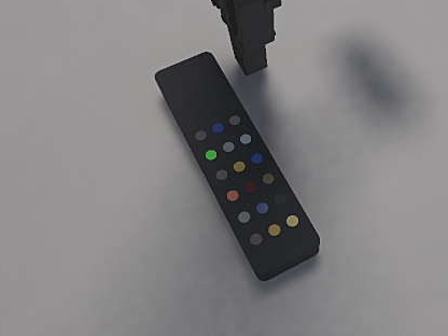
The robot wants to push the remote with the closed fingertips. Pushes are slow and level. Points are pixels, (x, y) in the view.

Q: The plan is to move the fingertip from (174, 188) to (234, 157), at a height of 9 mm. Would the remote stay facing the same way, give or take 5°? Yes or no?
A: Yes

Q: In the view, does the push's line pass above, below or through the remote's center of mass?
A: Through it

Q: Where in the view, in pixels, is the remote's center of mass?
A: (233, 158)

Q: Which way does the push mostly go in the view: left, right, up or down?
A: right
